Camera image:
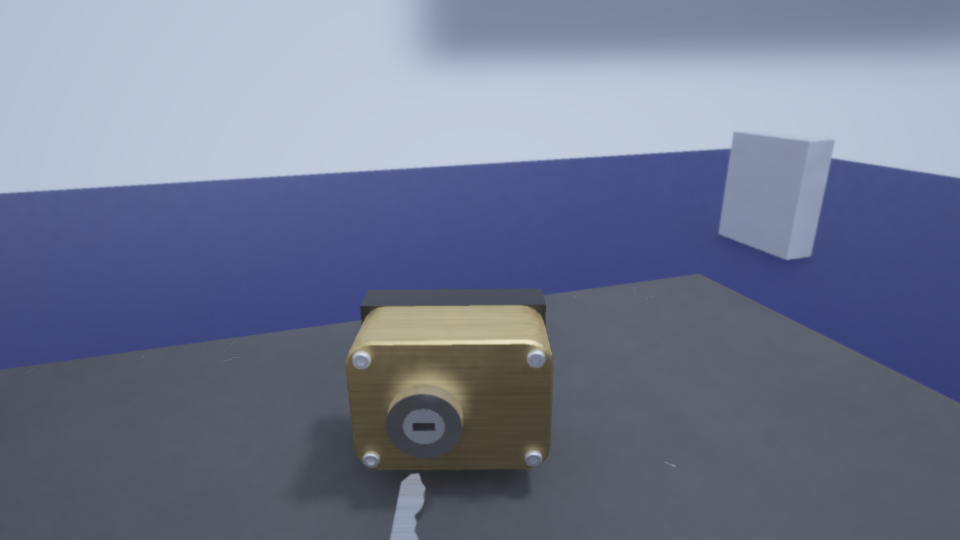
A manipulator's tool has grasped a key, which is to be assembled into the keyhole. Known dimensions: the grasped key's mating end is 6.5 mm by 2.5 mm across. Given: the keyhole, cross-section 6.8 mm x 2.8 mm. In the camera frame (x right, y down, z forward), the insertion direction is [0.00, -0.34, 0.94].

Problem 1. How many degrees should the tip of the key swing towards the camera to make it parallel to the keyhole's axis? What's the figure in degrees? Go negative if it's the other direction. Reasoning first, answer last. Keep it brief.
Tip at [415, 477]
10 mm back along its center line: [410, 506]
If it were straight, that would be at [410, 506]
The difference has a component of 0.0 px towards the camera
At about 3.19 px/mm, that's 0.0 / 3.19 = 0.0 mm
Its rear end leans asin(0.0 / 10) = 0° that way
Answer: 0
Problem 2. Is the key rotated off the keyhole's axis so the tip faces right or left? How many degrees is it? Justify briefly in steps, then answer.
Tip at [415, 477]
10 mm back along its center line: [410, 506]
If it were straight, that would be at [410, 506]
The difference has a component of 0.1 px right
At about 4.07 px/mm, that's 0.1 / 4.07 = 0.0 mm
Its rear end leans asin(0.0 / 10) = 0° that way
Answer: 0°
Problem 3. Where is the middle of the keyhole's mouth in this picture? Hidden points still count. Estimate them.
[423, 426]
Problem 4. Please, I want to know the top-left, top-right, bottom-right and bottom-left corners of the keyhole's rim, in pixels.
[412, 423], [435, 422], [435, 430], [412, 430]
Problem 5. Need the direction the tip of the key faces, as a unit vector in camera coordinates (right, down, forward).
[0.00, -0.34, 0.94]
